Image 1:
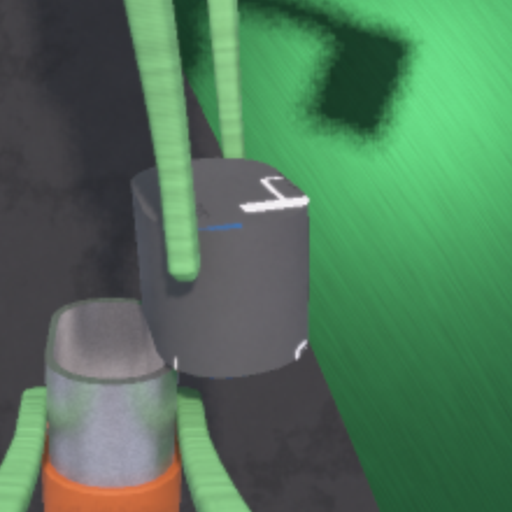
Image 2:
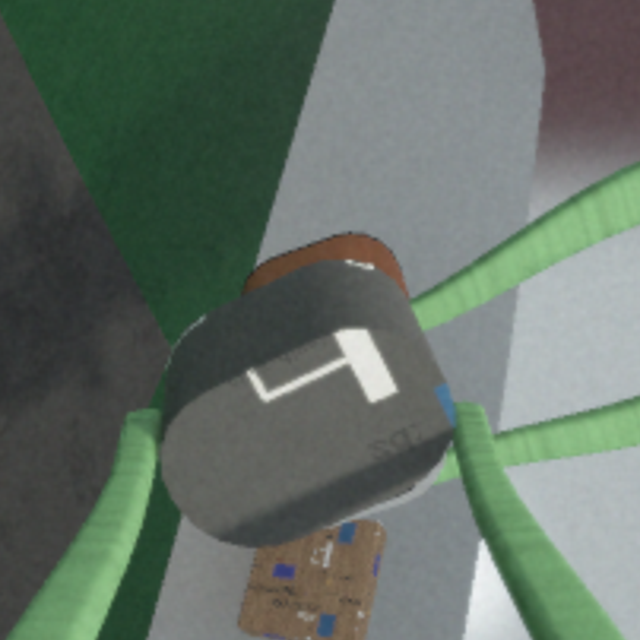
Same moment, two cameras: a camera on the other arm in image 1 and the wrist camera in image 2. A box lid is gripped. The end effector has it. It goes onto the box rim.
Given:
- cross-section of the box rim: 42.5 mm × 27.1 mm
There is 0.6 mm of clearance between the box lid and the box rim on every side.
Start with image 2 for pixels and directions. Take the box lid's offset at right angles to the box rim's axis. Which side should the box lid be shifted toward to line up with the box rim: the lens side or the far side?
the far side

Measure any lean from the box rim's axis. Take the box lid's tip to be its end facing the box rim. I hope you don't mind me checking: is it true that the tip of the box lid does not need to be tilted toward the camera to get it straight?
Yes

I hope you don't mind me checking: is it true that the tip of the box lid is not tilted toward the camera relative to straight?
No

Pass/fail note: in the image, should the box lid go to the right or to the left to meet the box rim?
To the right

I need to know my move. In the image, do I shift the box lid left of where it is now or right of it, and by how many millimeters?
Right of it, 7.1 mm

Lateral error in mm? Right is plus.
-7.1 mm

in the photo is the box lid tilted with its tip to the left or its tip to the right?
left

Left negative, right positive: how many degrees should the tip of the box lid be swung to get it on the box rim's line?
4°

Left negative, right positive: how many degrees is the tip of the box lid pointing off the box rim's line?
-4°

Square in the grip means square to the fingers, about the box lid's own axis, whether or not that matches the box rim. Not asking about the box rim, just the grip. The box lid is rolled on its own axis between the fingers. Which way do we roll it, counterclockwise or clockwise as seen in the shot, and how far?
Clockwise, 25°

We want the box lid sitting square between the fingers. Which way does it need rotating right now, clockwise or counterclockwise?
It needs rotating clockwise, by 25°.

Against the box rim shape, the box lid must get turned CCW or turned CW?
CW
